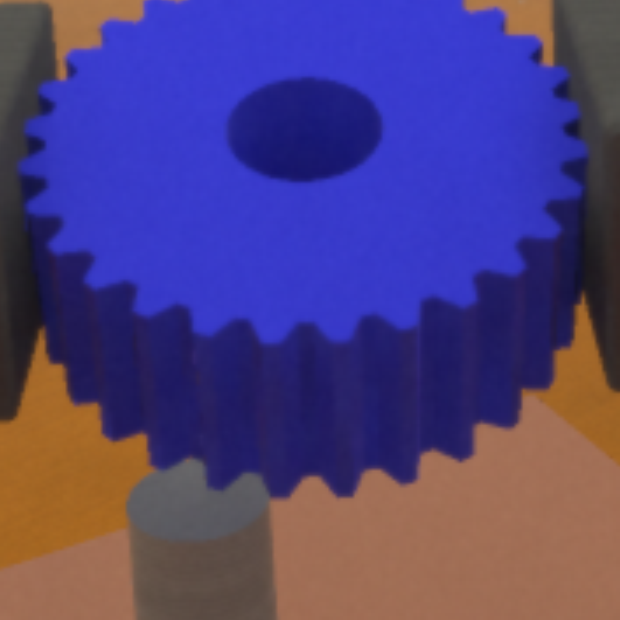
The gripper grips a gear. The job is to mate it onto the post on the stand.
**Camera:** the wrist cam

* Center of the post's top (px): (198, 498)
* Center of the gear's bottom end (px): (310, 274)
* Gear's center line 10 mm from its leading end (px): (306, 173)
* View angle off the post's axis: 58°
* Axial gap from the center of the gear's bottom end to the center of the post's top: 17.9 mm
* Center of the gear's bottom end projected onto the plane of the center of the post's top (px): (321, 488)

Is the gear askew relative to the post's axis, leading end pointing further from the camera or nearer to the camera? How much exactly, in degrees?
Further, 18°

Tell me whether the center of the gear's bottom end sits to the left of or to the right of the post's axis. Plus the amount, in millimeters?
Right, 9.6 mm

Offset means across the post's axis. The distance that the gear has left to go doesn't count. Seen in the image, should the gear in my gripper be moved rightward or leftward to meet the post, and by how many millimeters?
Leftward, 9.6 mm
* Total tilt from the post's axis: 18°
